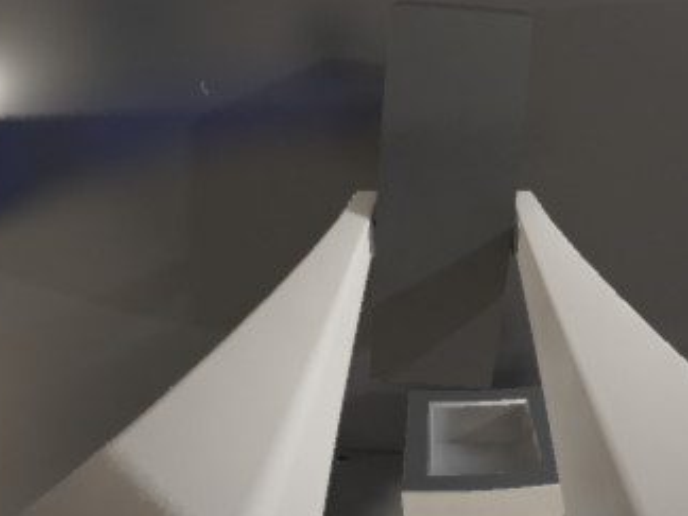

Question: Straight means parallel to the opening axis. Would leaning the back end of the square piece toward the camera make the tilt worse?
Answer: No
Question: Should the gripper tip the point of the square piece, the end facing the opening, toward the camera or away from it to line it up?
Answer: Away from it
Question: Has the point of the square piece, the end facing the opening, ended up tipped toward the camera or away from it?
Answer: Toward the camera
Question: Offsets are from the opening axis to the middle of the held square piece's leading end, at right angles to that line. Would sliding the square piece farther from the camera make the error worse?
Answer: No
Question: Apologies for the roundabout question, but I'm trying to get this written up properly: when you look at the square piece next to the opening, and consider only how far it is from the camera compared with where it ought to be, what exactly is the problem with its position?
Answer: It's too close to the camera
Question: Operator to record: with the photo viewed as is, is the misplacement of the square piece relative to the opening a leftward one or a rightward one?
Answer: Leftward
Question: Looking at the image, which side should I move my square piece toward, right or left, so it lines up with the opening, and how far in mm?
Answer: Right, 13 mm
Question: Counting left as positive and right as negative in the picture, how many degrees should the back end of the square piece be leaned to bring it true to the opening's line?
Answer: 5°
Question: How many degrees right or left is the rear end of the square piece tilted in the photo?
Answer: 5° right.
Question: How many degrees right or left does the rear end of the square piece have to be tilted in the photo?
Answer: 5° left.
